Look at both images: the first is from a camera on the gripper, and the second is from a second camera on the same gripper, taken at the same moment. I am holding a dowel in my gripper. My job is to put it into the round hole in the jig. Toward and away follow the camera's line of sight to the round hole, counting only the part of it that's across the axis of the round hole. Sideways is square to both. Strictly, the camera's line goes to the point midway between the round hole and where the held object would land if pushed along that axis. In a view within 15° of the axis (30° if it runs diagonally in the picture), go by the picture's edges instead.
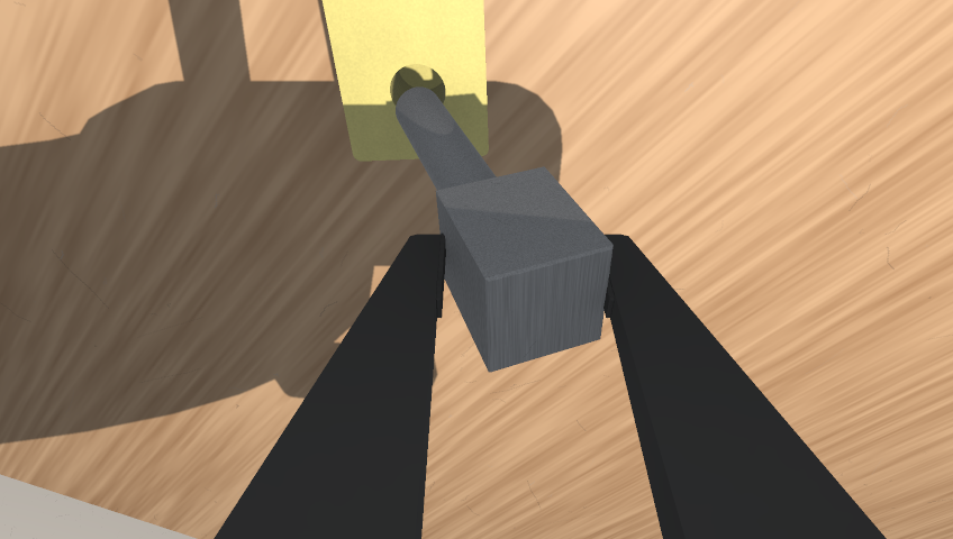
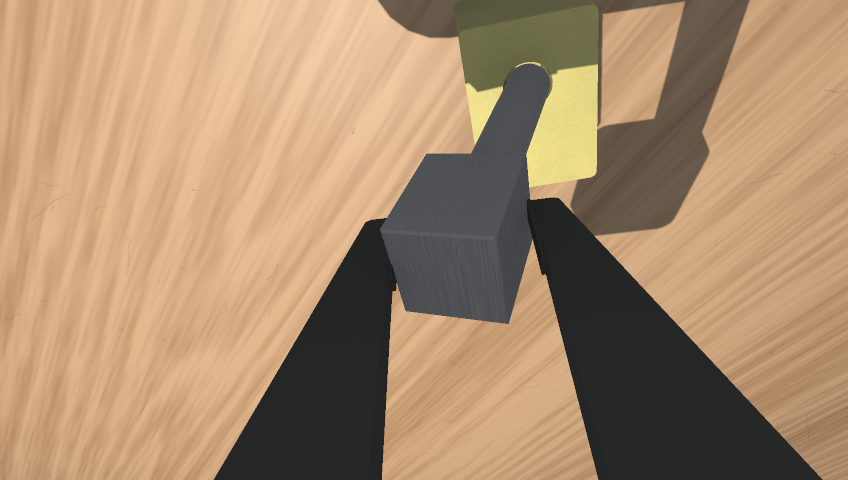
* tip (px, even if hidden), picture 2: (529,82)
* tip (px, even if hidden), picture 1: (417,108)
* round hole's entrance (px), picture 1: (417,91)
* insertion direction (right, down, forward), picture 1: [0.00, -0.63, 0.77]
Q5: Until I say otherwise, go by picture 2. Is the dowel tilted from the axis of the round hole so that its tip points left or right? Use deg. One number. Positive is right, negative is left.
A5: 18
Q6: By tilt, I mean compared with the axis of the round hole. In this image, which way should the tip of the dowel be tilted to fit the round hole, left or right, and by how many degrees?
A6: Left, 18 degrees
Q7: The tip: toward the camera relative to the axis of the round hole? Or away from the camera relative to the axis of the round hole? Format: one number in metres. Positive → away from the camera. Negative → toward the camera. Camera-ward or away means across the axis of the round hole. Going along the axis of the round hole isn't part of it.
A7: -0.003
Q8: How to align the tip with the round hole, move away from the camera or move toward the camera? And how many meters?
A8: away, 0.003 m
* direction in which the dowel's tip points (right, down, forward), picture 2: [0.32, -0.64, 0.70]
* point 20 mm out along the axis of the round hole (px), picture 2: (537,112)
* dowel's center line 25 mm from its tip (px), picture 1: (441,145)
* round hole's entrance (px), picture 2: (527,86)
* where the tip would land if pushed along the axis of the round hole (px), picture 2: (527,77)
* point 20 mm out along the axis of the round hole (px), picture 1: (412,120)
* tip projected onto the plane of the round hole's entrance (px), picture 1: (418,101)
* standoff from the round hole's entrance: 0.005 m
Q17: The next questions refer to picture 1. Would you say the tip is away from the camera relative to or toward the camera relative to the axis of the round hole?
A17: away
